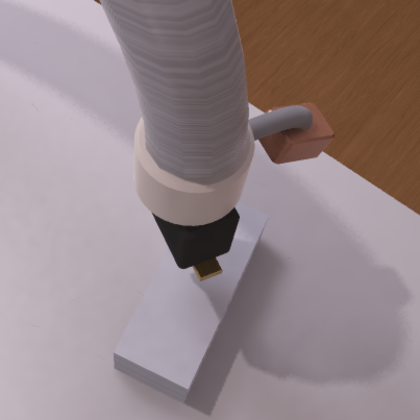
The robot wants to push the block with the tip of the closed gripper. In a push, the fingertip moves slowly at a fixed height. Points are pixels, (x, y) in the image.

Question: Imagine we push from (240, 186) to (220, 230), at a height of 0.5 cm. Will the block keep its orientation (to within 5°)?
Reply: Yes.
